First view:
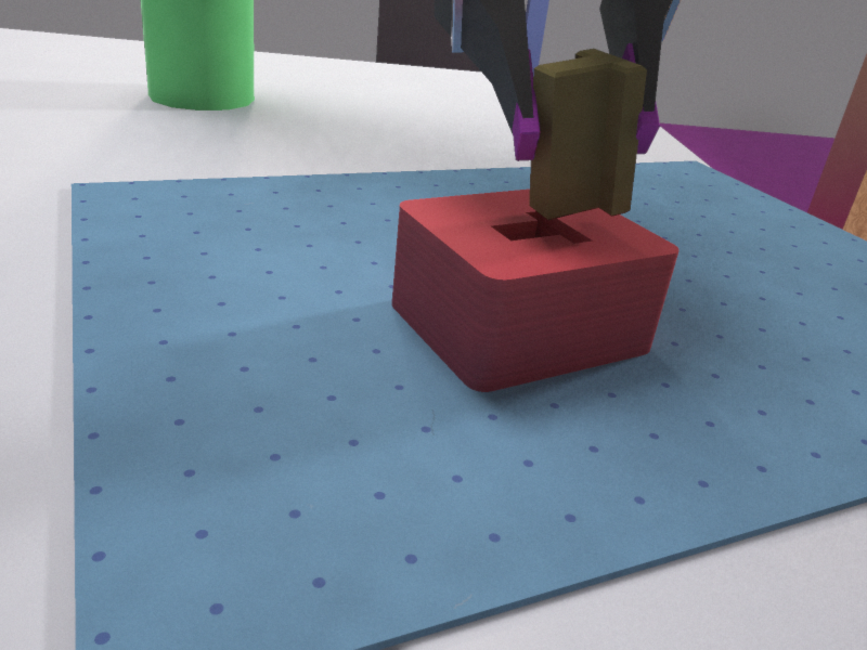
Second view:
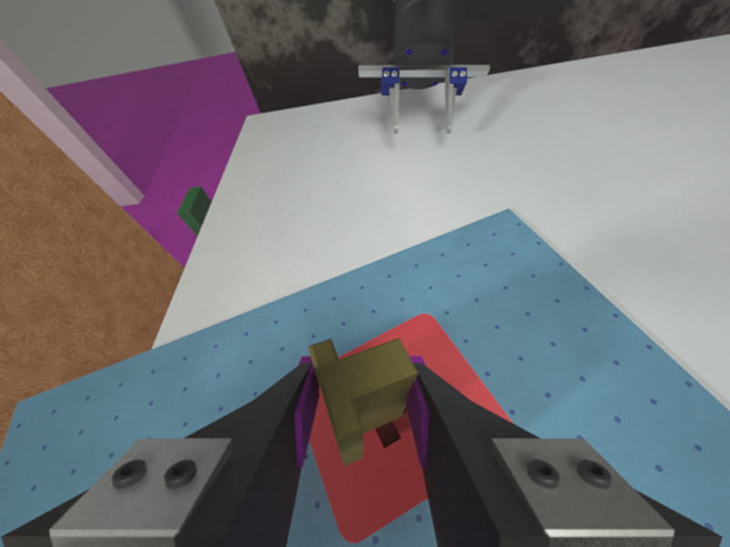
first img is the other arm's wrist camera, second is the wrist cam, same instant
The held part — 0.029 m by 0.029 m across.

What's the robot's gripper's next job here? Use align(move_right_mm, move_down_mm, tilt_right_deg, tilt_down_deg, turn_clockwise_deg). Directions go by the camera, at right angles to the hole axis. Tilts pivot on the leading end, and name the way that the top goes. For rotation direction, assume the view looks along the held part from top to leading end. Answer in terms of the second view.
align(14.2, -8.0, -8, 4, -4)
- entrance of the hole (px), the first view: [534, 229]
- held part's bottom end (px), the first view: [572, 206]
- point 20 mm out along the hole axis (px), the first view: [544, 175]
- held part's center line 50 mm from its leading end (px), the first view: [582, 66]
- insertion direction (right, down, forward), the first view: [-0.10, 0.86, 0.49]
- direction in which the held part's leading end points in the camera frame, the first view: [0.04, 0.83, 0.56]
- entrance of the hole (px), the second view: [396, 399]
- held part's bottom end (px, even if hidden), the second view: [364, 416]
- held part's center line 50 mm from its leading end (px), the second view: [365, 370]
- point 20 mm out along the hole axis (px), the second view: [394, 387]
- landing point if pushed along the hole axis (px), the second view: [366, 418]
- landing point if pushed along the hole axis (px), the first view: [569, 223]
